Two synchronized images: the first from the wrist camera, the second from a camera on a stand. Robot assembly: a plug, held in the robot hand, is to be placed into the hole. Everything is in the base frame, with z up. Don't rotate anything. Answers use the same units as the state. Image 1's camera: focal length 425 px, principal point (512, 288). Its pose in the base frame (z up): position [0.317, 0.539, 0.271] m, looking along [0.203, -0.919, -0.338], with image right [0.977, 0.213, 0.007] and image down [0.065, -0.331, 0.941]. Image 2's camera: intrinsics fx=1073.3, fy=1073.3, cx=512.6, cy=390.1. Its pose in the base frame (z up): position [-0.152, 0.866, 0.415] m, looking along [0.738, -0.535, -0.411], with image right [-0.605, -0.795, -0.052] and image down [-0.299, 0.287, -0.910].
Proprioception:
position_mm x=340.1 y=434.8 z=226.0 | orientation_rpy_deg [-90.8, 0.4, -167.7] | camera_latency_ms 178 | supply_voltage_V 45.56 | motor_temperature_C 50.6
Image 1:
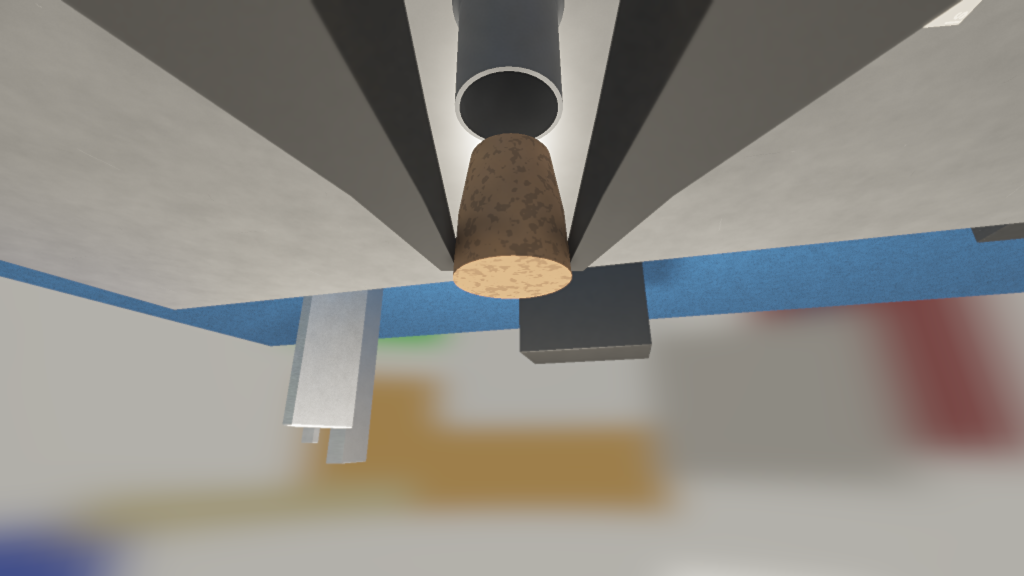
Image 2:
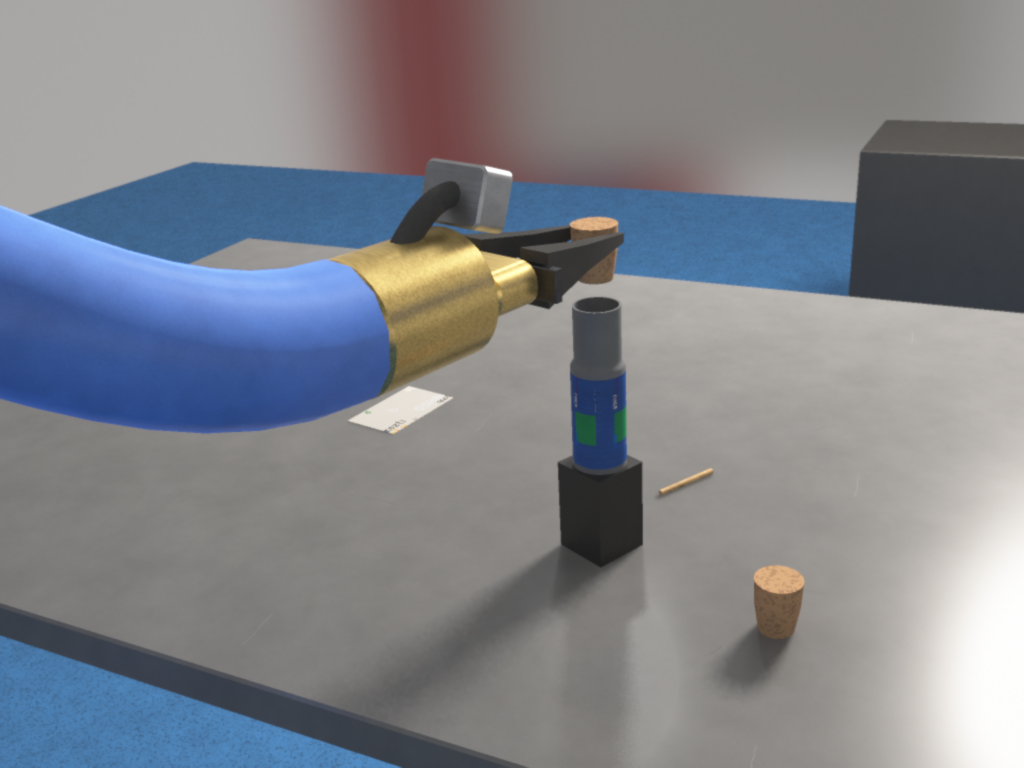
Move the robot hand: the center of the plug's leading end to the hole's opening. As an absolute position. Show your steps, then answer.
Now at x=340.1 y=434.8 z=226.0
Move by x=-0.4 y=-0.1 z=-17.2
x: 340.1 - 0.4 = 339.7
y: 434.8 - 0.1 = 434.7
z: 226.0 - 17.2 = 208.8
Answer: x=339.7 y=434.7 z=208.8
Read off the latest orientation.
[-90.8, 0.4, -167.7]
